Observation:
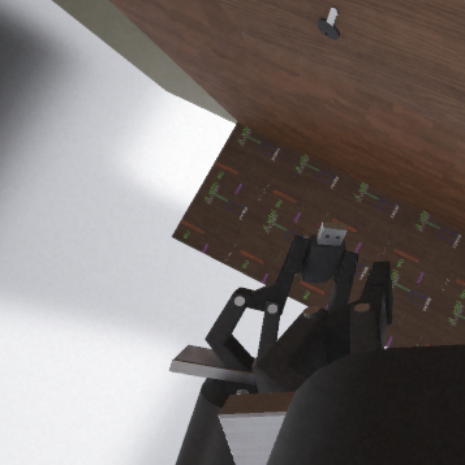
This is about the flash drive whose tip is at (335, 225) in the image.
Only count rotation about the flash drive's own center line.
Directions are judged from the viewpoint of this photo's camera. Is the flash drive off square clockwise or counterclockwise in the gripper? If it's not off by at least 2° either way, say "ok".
counterclockwise
